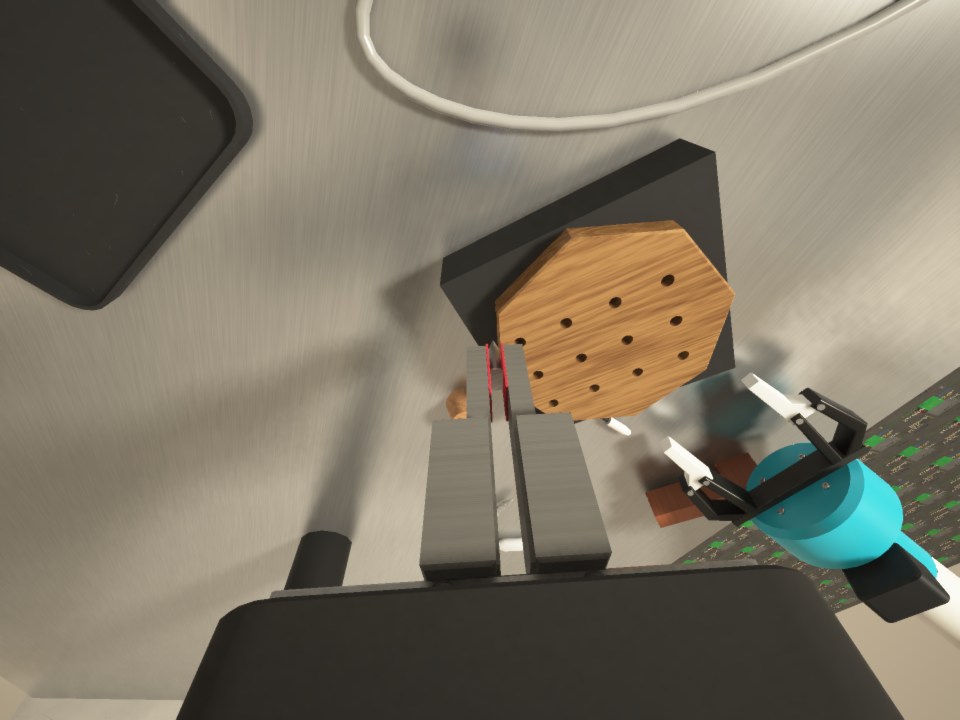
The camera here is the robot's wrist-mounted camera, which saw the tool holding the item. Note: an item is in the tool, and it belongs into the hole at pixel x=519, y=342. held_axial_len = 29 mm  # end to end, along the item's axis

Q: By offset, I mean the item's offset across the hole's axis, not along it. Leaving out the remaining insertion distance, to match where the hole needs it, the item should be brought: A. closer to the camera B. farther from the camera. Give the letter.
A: B

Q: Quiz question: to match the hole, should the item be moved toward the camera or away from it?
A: Away from it

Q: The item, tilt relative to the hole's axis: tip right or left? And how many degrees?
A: 0°

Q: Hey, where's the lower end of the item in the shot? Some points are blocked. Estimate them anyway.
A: [492, 341]

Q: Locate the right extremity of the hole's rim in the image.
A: [525, 341]

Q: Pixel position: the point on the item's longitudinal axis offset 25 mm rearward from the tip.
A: [495, 374]

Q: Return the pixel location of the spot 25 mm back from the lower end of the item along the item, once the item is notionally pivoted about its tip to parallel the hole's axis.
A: [496, 374]

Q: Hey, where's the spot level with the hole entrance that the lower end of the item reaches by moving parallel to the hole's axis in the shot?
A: [492, 332]
